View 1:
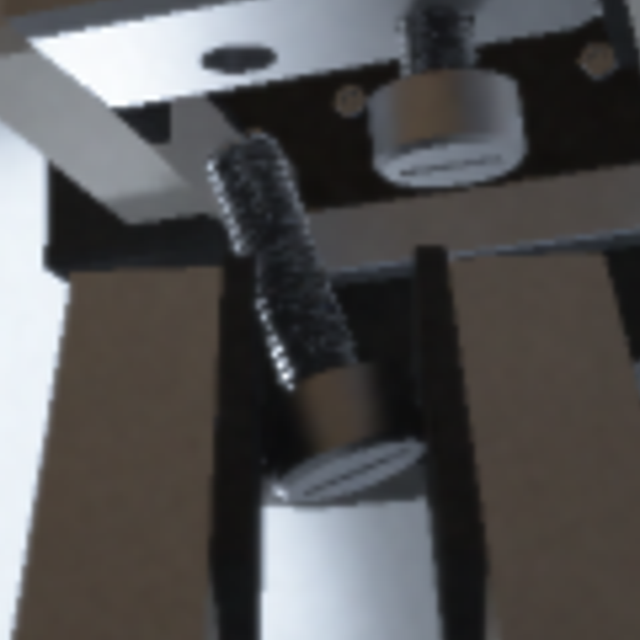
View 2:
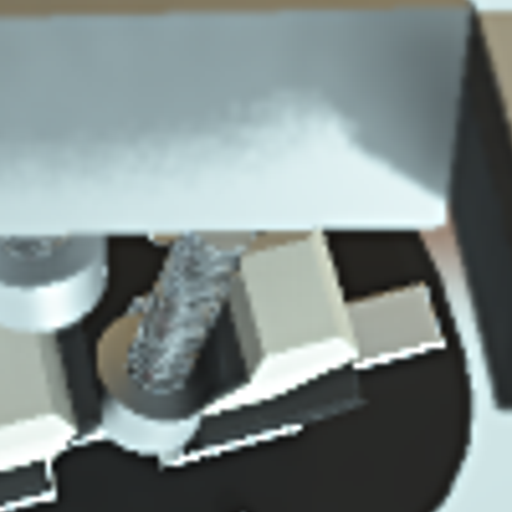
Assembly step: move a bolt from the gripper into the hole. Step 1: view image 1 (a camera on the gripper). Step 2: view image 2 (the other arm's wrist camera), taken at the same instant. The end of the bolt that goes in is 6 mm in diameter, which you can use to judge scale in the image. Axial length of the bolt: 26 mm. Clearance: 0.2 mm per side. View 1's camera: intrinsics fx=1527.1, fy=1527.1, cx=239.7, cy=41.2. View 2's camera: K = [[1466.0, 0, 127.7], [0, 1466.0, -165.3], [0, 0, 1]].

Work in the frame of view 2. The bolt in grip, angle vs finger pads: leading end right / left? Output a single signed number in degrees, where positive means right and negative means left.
17
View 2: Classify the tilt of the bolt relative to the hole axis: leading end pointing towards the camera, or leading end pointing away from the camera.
Towards
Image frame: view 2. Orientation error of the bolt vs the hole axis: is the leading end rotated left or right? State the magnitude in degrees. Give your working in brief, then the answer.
Leading end at (221, 224)
20 mm back along its center line: (156, 365)
If it were straight, that would be at (219, 379)
The difference has a component of 62.6 px left
At about 10.9 px/mm, that's 62.6 / 10.9 = 5.7 mm
Its tail end leans asin(5.7 / 20) = 17° that way, so its leading end points right
Final answer: Right, 17°
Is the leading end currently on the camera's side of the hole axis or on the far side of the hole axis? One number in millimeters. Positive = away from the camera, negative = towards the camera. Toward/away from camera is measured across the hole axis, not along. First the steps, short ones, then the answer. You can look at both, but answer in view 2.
View 2: leading end at (221, 224), hole at (235, 174)
View 1: leading end at (240, 153), hole at (238, 59)
Let g be the gap along the axis, d the offset away from view 2's camera, and s the offset to the right in view 2
s ≈ -1.1 mm
In view 2 it looks 4.1 mm out along the axis: 0.71 g - 0.7 d = 4.1
In view 1 it looks 7.2 mm out along the axis: 0.93 g - 0.35 d + 0.14 s = 7.2
Solving: g = 9.2 mm, d = 3.5 mm
Final answer: 3.5
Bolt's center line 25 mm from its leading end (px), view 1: (352, 462)
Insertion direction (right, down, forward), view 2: [-0.03, -0.85, -0.52]
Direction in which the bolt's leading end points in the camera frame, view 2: [0.26, -0.79, -0.55]
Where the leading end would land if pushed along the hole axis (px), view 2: (221, 143)
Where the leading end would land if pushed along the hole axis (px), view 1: (234, 42)
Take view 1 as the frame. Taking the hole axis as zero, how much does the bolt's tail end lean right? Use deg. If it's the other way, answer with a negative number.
15
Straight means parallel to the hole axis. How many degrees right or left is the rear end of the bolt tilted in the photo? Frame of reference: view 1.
15° right.
